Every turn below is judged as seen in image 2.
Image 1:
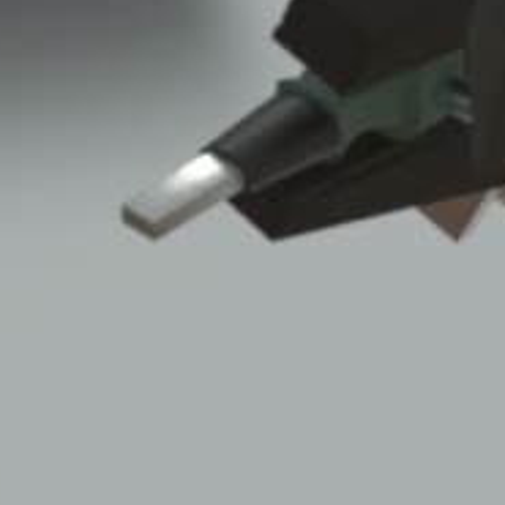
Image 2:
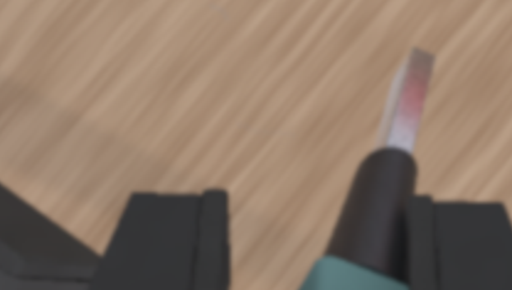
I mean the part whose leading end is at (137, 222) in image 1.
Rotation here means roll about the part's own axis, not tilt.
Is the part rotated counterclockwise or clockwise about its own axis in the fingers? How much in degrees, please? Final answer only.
Clockwise, 17 deg
